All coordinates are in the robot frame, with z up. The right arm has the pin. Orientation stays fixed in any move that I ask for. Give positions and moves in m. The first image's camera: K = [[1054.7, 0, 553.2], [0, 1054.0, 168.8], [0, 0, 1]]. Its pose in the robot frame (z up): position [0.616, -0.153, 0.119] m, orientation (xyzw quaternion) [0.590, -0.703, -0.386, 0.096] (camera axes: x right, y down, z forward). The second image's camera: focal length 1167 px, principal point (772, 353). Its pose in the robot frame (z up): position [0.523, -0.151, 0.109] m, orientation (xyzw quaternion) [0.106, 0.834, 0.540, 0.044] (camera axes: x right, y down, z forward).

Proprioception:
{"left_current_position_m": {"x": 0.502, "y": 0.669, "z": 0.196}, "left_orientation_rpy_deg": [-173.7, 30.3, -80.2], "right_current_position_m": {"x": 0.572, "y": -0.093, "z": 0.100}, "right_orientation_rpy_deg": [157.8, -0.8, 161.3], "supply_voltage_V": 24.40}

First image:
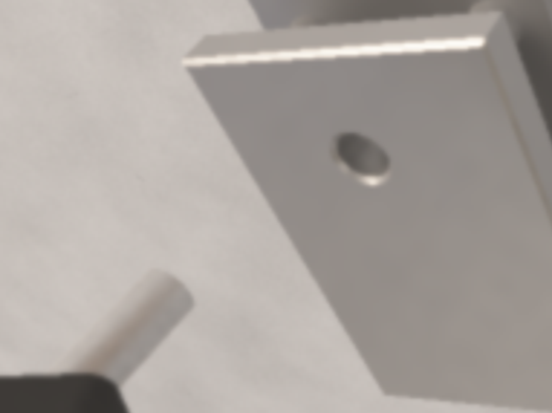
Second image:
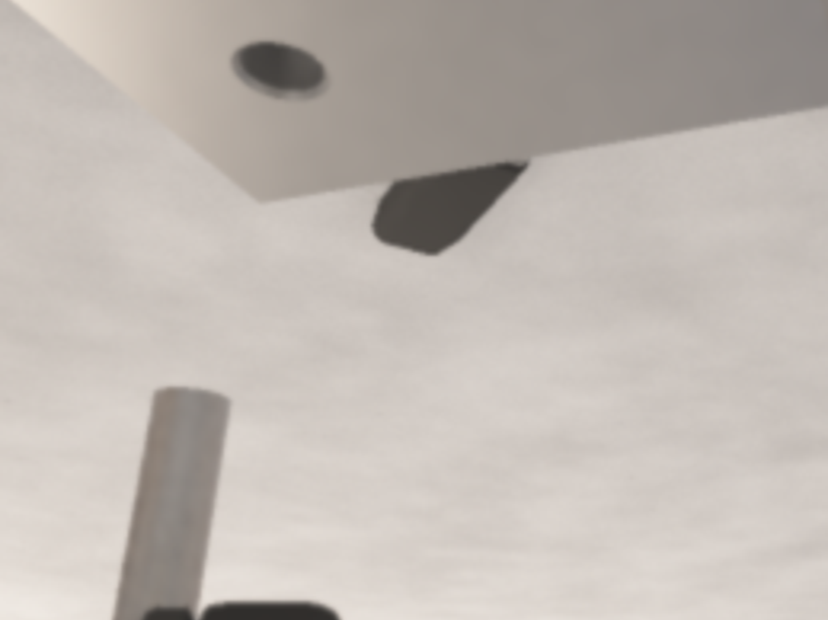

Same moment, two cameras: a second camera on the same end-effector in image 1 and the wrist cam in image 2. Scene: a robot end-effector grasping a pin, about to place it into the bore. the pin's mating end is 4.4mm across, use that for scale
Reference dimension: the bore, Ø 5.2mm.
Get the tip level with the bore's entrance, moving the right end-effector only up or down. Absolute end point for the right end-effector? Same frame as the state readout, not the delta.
{"x": 0.572, "y": -0.093, "z": 0.079}
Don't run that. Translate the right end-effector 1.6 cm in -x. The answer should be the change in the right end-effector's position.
{"x": -0.016, "y": 0.000, "z": 0.000}
